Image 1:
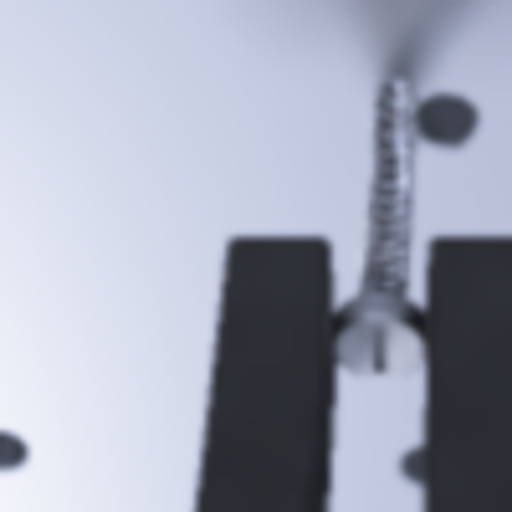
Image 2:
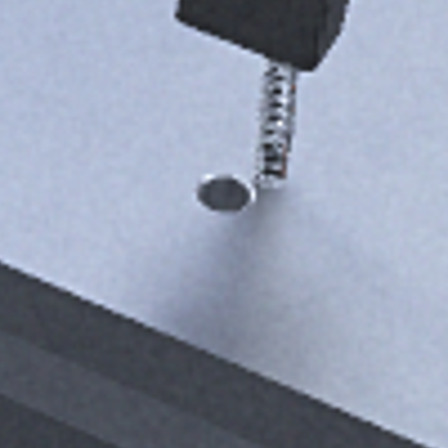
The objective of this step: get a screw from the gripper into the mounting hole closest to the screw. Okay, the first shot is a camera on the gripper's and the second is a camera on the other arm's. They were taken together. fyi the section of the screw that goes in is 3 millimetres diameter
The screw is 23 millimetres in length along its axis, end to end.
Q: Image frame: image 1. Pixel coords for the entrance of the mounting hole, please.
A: (446, 122)

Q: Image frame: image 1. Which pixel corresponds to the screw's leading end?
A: (397, 93)

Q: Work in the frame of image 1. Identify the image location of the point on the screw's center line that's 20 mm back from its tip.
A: (382, 309)

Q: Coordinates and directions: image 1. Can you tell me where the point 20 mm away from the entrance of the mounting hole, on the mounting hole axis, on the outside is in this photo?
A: (441, 321)

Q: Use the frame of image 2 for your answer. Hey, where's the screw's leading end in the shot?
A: (269, 177)

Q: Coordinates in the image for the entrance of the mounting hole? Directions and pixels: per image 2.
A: (225, 192)

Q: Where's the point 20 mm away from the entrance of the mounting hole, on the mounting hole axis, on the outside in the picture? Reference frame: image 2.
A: (258, 5)

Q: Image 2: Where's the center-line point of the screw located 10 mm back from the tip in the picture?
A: (279, 81)

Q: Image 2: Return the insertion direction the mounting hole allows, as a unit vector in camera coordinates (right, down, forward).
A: [0.03, 0.62, 0.78]

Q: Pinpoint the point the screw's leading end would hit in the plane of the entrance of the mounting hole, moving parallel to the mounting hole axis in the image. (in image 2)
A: (268, 179)

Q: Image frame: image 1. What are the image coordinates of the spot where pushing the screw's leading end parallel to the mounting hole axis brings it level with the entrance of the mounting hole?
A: (397, 91)

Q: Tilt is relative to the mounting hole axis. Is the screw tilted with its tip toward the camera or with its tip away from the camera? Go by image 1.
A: It's tilted 4° with its tip toward the camera.

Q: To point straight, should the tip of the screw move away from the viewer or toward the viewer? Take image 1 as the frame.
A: away

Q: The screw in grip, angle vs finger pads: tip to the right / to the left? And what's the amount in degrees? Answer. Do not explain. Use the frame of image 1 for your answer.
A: Right, 1°

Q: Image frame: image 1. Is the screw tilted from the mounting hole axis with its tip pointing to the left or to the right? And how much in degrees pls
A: Right, 1°

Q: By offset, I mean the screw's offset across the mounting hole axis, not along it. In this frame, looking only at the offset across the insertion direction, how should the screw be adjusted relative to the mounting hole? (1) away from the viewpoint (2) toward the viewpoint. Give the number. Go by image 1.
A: 1

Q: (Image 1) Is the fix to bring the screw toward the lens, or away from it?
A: Away from the lens, 2.3 mm.

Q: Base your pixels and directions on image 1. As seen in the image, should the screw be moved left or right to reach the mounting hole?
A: Right

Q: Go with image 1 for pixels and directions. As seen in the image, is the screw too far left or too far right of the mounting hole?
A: Too far left

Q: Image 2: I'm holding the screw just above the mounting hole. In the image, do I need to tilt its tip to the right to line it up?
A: No

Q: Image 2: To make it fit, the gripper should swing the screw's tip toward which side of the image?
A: Left
